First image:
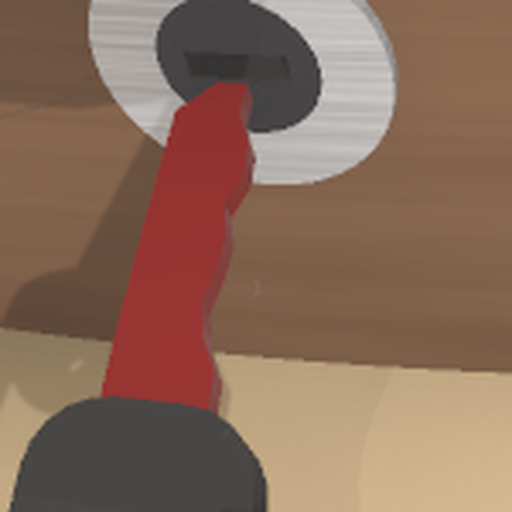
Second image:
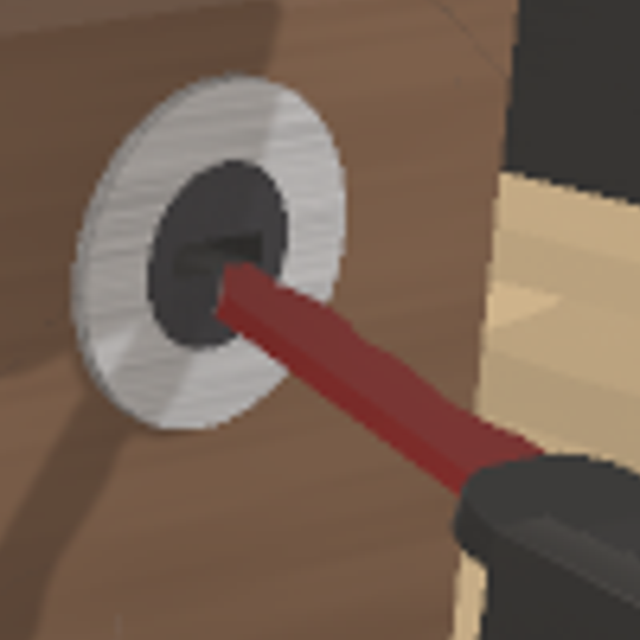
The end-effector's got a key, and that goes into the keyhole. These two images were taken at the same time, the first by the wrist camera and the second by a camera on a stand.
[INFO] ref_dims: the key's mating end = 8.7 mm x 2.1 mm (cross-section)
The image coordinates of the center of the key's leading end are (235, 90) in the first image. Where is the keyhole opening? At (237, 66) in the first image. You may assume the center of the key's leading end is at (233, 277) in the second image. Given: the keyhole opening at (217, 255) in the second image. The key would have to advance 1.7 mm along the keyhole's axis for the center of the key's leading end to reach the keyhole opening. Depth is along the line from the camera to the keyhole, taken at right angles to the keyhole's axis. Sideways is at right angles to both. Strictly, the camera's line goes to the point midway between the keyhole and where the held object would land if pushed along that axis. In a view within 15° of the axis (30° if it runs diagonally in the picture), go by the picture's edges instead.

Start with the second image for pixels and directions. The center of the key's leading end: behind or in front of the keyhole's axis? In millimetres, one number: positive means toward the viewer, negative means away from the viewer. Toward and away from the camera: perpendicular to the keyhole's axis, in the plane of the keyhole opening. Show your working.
The second image: leading end at (233, 277), keyhole at (217, 255)
The first image: leading end at (235, 90), keyhole at (237, 66)
Let g be the gap along the axis, d the offset away from the second image's camera, and s the offset downward in the second image
s ≈ 1.1 mm
In the second image it looks 1.6 mm out along the axis: 0.75 g + 0.66 d = 1.6
In the first image it looks 0.7 mm across the axis (right is positive): 0.99 d + 0.16 s = 0.7
Solving: g = 1.7 mm, d = 0.5 mm
Answer: -0.5
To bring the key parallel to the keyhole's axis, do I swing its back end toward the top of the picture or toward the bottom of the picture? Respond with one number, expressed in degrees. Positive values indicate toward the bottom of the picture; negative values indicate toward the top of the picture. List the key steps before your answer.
Leading end at (233, 277)
30 mm back along its center line: (516, 484)
If it were straight, that would be at (534, 389)
The difference has a component of 95.2 px toward the bottom of the picture
At about 14.08 px/mm, that's 95.2 / 14.08 = 6.8 mm
Its back end leans asin(6.8 / 30) = 13° that way, so its leading end points toward the top of the picture
Answer: -13
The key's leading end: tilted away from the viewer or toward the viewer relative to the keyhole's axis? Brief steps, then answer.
If it were straight, the key would be seen about 49° from end-on
It's seen about 55° from end-on
Its back end leans 55 - 49 = 6° away from the viewer, so its leading end points toward the viewer
Answer: toward
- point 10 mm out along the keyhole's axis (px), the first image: (202, 145)
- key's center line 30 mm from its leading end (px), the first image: (156, 418)
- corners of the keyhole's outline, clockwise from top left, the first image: (183, 51), (286, 56), (292, 80), (190, 75)
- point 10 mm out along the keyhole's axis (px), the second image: (314, 291)
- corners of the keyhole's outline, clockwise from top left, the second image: (175, 246), (263, 230), (260, 264), (171, 280)
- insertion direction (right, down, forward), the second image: [-0.60, -0.19, 0.77]
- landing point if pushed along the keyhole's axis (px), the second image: (216, 270)
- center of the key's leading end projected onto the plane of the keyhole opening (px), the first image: (241, 77)
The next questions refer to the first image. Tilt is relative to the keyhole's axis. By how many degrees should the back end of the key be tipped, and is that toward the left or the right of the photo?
7°, toward the left.
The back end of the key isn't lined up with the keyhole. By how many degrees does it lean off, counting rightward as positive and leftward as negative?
+7°
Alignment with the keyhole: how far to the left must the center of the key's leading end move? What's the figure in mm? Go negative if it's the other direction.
0.6
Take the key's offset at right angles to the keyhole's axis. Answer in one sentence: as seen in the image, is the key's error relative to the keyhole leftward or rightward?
Its error is rightward.
